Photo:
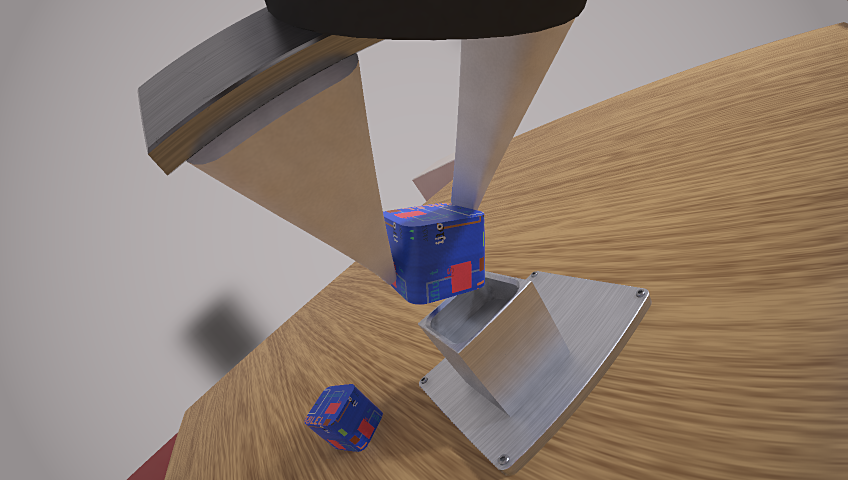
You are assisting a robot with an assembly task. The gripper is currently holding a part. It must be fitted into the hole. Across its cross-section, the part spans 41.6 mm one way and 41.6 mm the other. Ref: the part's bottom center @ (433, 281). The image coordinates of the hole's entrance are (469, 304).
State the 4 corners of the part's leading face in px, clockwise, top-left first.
(381, 276), (448, 261), (490, 285), (413, 307)

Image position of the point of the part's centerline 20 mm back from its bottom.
(431, 244)

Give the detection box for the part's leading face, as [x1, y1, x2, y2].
[381, 261, 490, 307]

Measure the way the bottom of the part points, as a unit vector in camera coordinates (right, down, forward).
[0.06, 0.97, 0.25]

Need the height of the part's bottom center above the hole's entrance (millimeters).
24

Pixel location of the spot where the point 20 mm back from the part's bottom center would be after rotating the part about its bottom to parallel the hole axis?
(411, 250)

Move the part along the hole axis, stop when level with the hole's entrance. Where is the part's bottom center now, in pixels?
(457, 313)

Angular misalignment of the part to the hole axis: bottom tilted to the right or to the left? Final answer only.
left

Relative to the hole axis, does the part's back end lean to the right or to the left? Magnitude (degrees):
30 deg right

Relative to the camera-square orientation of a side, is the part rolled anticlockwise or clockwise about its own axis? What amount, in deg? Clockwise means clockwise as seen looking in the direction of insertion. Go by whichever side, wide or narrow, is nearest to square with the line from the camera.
27 deg anticlockwise

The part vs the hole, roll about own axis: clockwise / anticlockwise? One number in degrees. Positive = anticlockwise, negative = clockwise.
0

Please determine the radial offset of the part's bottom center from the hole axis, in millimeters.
8
